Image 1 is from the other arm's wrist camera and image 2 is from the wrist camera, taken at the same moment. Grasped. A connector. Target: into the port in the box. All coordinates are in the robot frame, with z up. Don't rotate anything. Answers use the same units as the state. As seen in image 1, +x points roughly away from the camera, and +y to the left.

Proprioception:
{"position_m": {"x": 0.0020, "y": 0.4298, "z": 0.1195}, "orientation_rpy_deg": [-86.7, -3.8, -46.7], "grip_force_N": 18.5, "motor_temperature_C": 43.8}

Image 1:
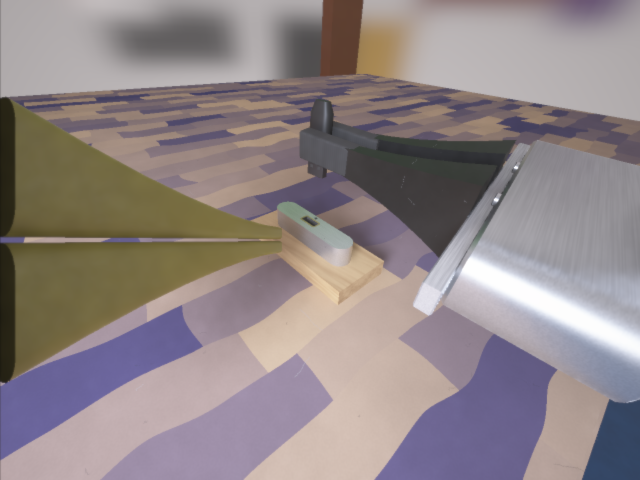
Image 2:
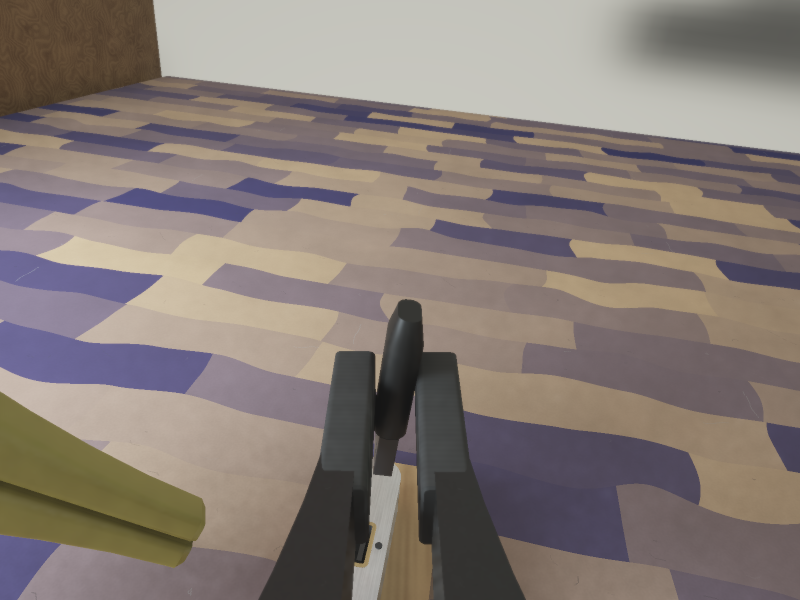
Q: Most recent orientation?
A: [-86.7, -3.8, -46.7]
